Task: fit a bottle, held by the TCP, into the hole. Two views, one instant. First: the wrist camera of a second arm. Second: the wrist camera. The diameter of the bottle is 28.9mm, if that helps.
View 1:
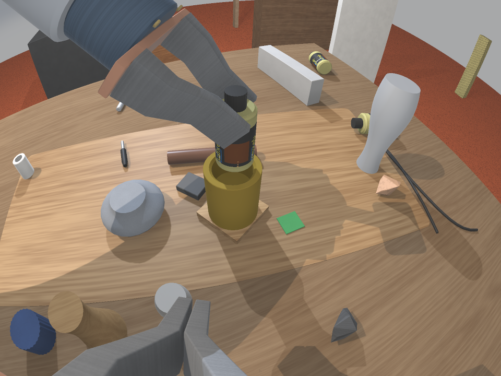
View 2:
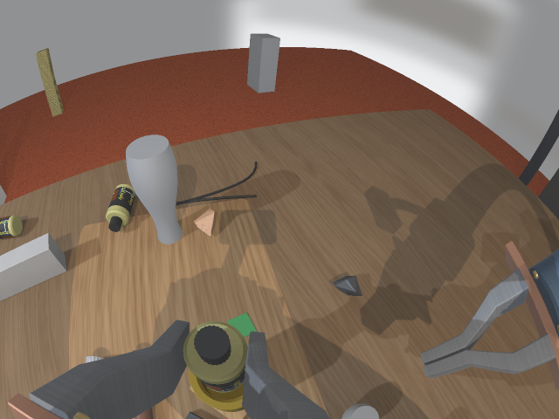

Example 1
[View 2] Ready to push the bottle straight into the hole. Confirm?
Yes. It's lined up and straight, so guide it straight in.
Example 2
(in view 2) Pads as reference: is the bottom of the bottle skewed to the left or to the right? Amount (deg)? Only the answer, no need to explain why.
0 deg
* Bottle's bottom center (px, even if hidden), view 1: [234, 160]
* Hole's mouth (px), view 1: [232, 167]
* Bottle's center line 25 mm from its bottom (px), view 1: [235, 134]
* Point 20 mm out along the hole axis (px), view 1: [232, 148]
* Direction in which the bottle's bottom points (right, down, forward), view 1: [-0.05, 0.64, 0.77]
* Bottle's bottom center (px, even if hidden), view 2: [223, 369]
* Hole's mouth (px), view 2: [226, 373]
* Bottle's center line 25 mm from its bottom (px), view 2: [219, 361]
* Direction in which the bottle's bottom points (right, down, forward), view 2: [-0.10, 0.68, 0.73]
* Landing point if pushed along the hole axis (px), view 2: [223, 371]
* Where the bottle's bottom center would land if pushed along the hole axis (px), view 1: [234, 165]
